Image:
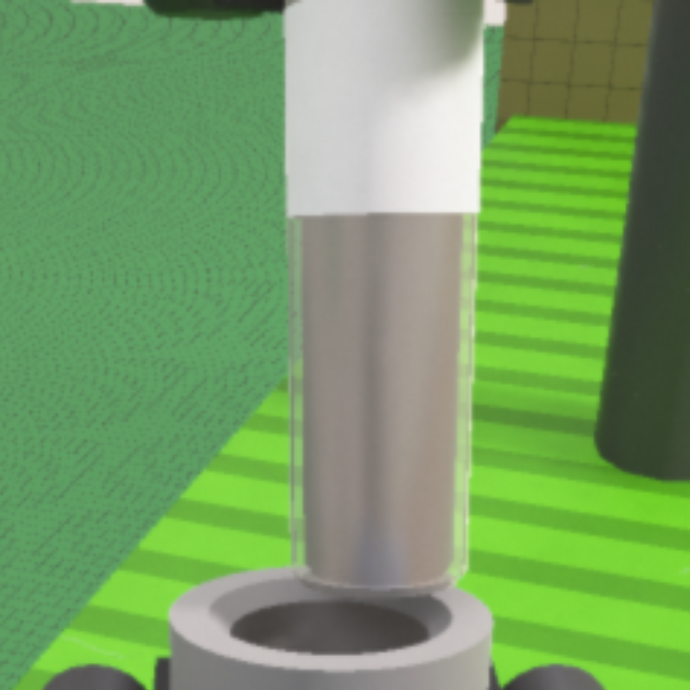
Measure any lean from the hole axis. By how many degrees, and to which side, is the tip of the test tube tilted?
2° to the right
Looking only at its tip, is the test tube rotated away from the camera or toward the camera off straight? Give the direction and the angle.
Toward the camera, 4°
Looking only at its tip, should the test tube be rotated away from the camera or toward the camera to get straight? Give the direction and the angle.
Away from the camera, 4°
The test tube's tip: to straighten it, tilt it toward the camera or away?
Away, by 4°.
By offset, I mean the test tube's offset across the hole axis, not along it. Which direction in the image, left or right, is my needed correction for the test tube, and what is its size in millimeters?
Left, 4.1 mm
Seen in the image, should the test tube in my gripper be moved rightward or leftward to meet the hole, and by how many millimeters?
Leftward, 4.1 mm
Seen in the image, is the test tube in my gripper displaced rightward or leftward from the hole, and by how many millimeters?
Rightward, 4.1 mm
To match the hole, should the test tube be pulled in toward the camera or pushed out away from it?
Pulled in
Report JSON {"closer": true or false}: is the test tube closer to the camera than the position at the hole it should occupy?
{"closer": false}
